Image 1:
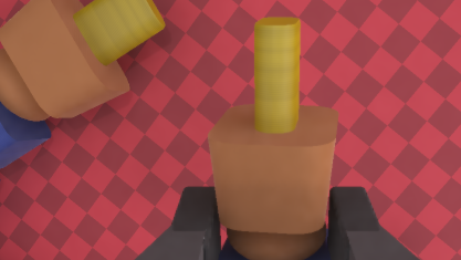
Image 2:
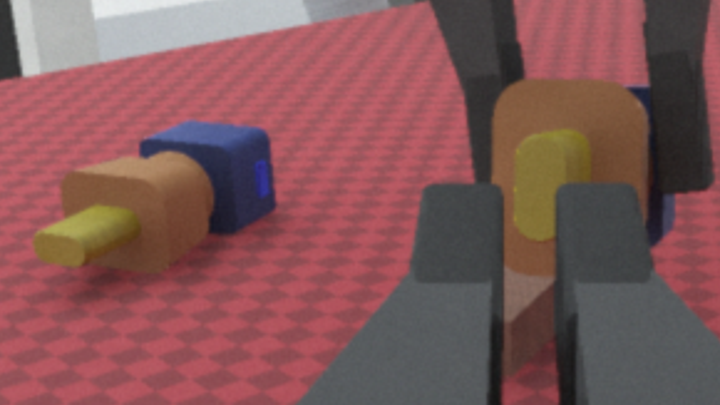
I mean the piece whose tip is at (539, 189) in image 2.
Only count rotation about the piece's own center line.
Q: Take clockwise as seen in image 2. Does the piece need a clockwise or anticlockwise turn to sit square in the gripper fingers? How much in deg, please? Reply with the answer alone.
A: 8 deg anticlockwise
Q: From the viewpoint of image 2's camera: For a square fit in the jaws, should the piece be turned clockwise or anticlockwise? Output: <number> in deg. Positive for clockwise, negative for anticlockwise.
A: -8
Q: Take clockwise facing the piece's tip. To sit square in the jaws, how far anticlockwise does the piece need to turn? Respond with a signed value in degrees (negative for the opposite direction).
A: 8
